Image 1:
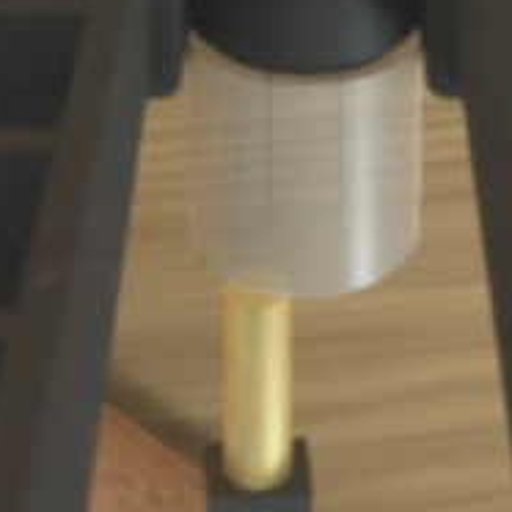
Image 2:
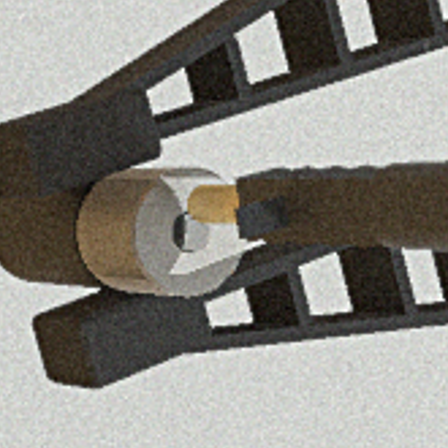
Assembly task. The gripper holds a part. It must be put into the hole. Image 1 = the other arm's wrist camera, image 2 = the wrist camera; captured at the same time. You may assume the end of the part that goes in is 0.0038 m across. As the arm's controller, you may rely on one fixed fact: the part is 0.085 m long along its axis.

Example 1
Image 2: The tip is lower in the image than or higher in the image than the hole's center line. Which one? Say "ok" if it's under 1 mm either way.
Higher

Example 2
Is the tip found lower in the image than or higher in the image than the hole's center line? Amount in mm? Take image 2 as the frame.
Higher, 2.7 mm

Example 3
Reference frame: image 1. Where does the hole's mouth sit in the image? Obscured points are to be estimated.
[304, 233]

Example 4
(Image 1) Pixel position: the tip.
[256, 287]

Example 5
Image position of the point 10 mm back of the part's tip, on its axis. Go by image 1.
[257, 440]

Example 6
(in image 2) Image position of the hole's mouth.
[191, 231]

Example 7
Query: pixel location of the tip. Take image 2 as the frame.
[203, 204]

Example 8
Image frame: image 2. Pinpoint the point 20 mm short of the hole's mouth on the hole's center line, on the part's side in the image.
[294, 235]

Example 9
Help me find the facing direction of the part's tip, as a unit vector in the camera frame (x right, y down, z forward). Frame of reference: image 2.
[-0.60, 0.05, 0.80]

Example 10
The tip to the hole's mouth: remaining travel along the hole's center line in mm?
3.1 mm

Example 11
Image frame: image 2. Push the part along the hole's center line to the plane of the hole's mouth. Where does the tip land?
[189, 203]

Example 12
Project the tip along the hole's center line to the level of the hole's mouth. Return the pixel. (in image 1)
[256, 239]

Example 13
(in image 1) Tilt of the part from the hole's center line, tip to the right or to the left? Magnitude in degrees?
0 degrees
